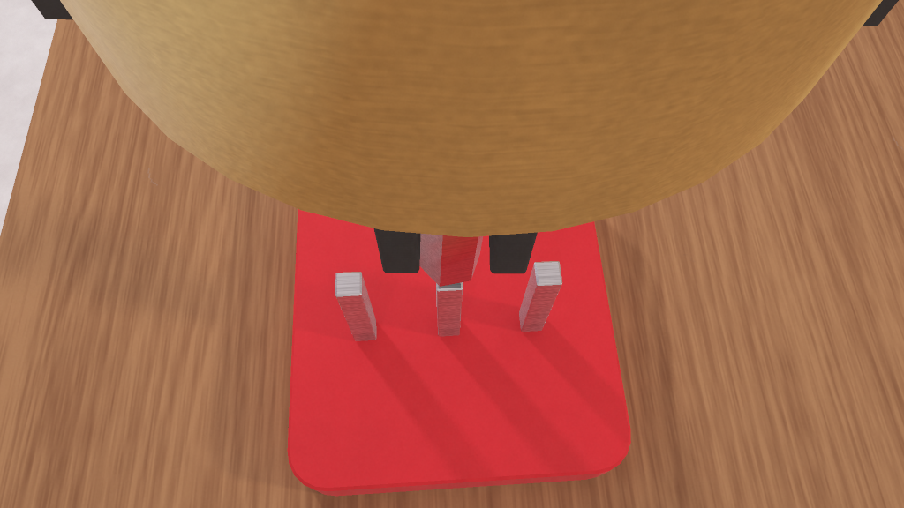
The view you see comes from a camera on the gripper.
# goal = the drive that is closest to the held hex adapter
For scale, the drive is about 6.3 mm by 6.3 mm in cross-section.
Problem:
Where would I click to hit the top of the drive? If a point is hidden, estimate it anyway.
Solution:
(449, 277)
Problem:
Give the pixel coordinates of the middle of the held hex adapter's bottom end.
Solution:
(449, 259)
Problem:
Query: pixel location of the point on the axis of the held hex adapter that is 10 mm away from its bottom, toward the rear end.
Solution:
(451, 239)
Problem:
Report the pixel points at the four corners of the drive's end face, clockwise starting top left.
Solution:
(437, 268), (459, 267), (460, 287), (438, 288)
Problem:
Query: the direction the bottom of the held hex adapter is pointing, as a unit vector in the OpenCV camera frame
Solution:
[-0.04, 0.46, 0.89]
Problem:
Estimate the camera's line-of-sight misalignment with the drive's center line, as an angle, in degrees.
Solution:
23 deg
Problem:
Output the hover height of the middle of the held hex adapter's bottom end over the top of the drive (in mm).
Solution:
2.9 mm
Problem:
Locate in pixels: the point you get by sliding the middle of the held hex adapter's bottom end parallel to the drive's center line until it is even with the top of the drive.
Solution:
(449, 264)
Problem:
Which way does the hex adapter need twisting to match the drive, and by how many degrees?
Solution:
Clockwise, 9°
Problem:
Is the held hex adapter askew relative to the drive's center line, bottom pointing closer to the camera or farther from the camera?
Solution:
closer
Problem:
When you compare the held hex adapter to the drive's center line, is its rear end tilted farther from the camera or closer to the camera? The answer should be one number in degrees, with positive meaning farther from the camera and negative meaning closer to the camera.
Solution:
+3
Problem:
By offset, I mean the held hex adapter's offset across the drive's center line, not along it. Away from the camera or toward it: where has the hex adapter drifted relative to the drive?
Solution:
Away from it
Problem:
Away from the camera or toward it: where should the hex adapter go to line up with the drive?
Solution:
Toward it
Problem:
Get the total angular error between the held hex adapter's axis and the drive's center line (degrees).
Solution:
3 deg
